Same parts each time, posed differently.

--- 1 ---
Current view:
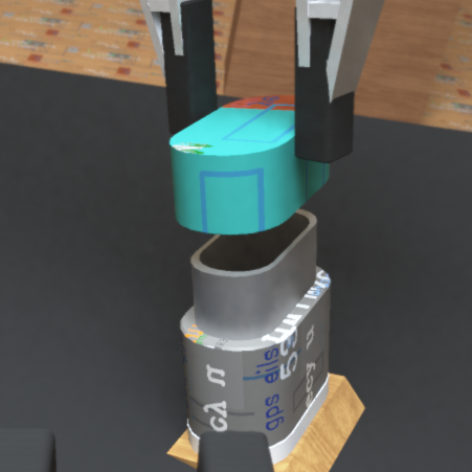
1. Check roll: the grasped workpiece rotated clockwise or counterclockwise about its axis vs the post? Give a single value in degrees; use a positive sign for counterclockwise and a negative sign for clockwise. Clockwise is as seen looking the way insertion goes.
0

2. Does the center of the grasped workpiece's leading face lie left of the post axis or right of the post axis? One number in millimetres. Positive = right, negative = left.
-0.1

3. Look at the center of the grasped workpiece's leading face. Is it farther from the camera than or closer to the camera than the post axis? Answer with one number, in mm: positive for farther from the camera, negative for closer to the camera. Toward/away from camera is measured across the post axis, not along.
0.2

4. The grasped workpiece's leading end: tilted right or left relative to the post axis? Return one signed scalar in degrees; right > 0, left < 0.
0
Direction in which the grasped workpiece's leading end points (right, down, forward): [0.10, 0.87, 0.48]

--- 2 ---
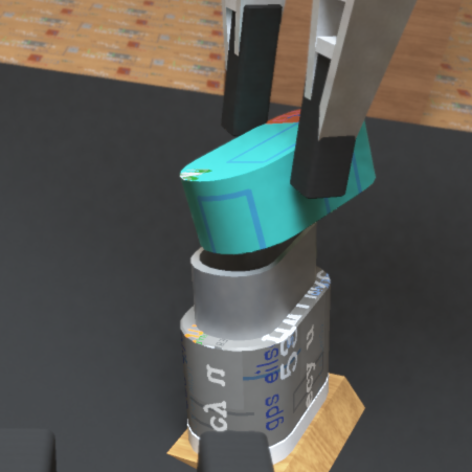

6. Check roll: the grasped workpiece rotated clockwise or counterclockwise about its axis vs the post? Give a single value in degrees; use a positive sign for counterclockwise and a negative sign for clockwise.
-20

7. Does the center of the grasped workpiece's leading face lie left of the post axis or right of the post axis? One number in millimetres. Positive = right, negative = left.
8.5

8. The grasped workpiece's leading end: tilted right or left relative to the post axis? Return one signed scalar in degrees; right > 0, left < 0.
13
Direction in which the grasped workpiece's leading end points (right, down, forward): [0.31, 0.86, 0.40]

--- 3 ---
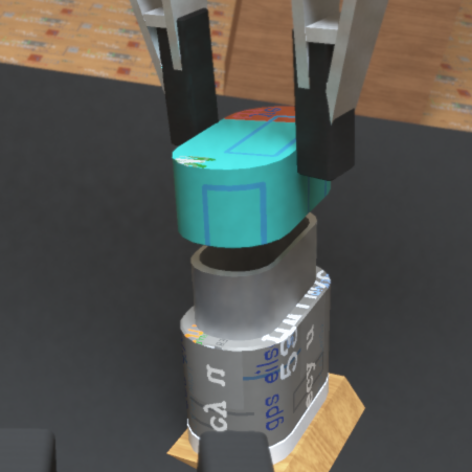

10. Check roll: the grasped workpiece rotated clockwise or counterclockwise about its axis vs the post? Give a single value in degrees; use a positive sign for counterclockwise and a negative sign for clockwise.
0

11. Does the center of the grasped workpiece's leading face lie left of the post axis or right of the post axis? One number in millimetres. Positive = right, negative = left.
0.4

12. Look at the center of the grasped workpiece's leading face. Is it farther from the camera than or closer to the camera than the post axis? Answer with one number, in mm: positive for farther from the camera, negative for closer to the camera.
-0.7

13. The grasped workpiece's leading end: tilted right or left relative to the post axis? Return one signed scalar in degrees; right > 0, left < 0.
0
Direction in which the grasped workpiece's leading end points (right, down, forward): [0.10, 0.87, 0.48]

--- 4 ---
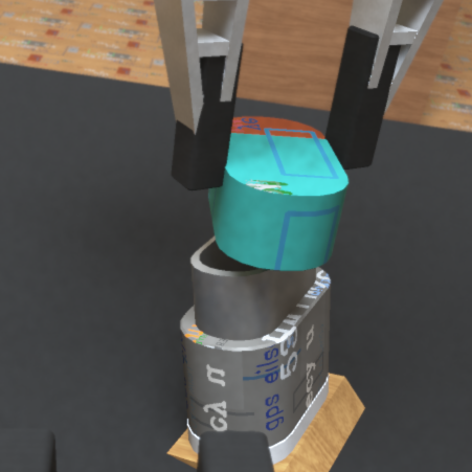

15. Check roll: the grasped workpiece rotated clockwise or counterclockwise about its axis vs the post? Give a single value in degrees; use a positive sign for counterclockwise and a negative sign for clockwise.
31

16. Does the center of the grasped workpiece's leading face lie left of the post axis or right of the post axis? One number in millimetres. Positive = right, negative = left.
2.7

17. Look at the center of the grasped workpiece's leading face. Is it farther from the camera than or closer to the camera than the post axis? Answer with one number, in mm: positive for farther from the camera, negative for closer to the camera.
-1.1

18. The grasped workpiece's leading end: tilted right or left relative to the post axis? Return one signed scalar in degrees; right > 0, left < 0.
-10
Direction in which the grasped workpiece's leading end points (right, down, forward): [-0.06, 0.83, 0.55]

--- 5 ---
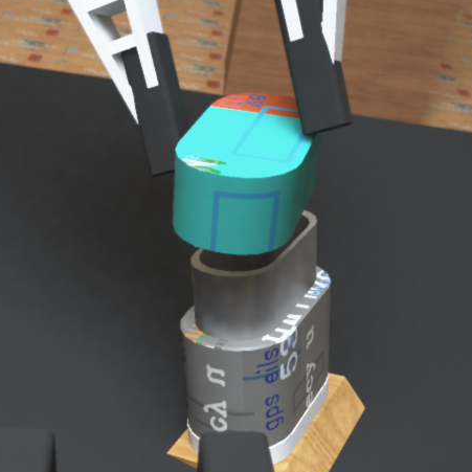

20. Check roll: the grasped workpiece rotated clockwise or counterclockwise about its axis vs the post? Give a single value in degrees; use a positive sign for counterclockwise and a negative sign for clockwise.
10

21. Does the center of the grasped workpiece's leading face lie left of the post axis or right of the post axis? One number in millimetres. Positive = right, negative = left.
-2.1

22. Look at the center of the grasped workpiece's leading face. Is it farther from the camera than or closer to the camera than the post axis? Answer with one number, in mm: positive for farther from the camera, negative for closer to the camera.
-6.0

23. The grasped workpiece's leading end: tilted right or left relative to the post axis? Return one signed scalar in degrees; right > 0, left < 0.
-7
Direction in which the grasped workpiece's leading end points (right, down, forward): [0.00, 0.81, 0.59]

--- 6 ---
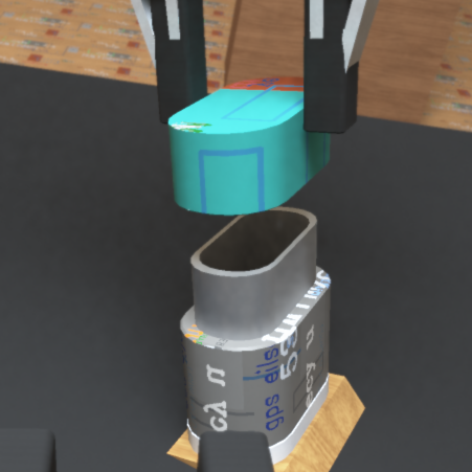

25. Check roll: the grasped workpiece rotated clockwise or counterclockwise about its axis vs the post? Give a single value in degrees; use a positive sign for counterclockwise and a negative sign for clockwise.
0

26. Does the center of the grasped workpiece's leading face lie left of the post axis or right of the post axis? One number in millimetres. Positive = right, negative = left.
0.0

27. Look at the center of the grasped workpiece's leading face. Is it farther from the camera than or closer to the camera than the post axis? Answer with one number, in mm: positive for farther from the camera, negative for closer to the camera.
0.0

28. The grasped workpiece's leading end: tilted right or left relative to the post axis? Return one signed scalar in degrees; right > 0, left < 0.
0
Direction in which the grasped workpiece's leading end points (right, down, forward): [0.10, 0.87, 0.48]

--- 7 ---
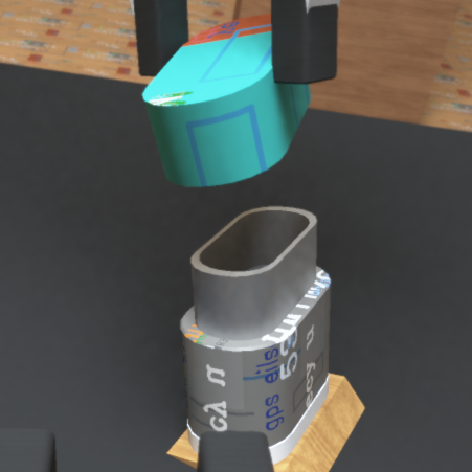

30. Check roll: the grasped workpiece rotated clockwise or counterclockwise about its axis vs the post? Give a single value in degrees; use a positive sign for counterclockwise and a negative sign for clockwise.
9

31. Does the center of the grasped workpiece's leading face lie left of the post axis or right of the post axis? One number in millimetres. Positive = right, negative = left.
-3.1

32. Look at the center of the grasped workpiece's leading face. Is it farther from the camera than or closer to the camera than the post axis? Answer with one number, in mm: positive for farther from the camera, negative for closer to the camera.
-6.9

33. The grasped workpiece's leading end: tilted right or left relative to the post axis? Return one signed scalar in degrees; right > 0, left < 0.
10
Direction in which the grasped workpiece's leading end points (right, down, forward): [0.28, 0.79, 0.55]

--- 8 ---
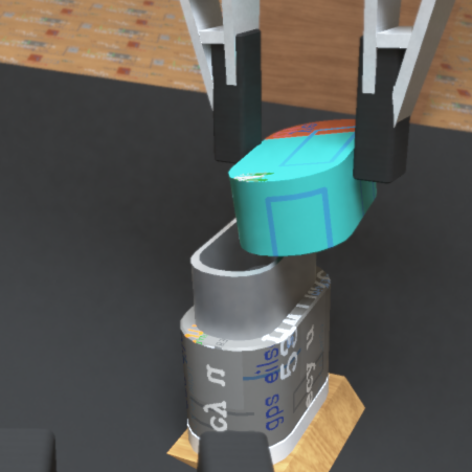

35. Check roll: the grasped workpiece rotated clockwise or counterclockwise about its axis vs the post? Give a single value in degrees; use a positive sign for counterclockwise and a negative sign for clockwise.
4

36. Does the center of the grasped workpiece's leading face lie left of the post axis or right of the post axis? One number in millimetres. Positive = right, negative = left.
14.2

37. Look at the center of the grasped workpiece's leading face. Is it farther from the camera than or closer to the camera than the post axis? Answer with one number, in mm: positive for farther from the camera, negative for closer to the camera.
6.9

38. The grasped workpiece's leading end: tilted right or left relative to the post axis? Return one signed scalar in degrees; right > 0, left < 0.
7
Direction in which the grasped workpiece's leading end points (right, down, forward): [0.21, 0.88, 0.42]
